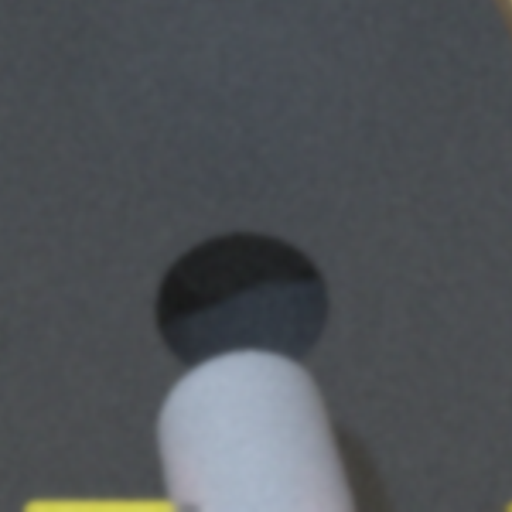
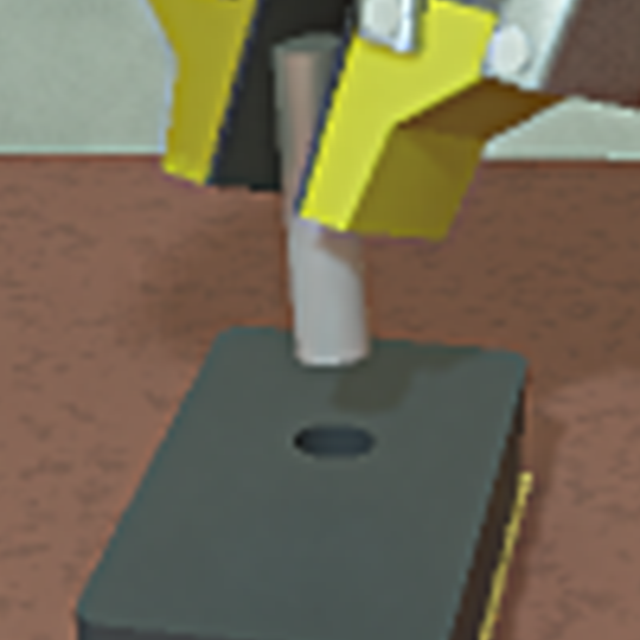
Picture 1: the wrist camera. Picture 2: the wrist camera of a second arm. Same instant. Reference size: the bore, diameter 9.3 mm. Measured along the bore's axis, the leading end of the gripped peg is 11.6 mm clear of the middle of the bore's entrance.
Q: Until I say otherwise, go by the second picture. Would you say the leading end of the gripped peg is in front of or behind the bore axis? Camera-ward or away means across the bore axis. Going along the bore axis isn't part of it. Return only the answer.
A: In front
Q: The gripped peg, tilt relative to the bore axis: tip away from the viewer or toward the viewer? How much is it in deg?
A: 4° toward
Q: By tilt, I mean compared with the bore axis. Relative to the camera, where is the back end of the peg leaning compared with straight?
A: Away from the camera
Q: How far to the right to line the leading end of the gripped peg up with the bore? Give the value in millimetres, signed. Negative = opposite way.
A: 0.5
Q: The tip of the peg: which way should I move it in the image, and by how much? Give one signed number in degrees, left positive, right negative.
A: 6°
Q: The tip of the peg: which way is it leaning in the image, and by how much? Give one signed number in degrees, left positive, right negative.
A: -6°
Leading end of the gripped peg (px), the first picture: (241,424)
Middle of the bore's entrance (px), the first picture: (242,308)
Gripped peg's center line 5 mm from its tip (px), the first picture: (258,491)
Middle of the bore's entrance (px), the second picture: (334,441)
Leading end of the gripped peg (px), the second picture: (333,352)
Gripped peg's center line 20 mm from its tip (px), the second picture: (319,179)
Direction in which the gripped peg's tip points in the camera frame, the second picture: [0.05, 0.91, 0.42]
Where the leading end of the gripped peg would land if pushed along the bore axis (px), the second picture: (330,445)
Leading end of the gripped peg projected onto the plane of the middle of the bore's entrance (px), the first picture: (236,287)
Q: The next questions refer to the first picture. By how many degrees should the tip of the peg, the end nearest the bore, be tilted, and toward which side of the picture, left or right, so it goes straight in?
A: 7° to the right
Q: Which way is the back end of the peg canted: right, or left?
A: It's canted right.
